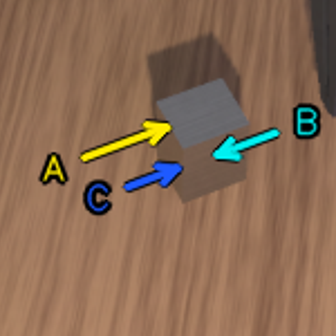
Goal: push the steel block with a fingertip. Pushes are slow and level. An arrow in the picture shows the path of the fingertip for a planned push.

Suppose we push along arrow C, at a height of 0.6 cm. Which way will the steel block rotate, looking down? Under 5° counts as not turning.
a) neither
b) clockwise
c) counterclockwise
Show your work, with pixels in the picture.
The push goes from (127, 187) to (177, 168).
In the picture, it goes mostly right.
The center of mass is at (202, 141). Projected to the push's height, it's at (201, 159).
The push's line passes through the center of mass.
Pushing right, through the center of mass, slides it with almost no turn.
Answer: a
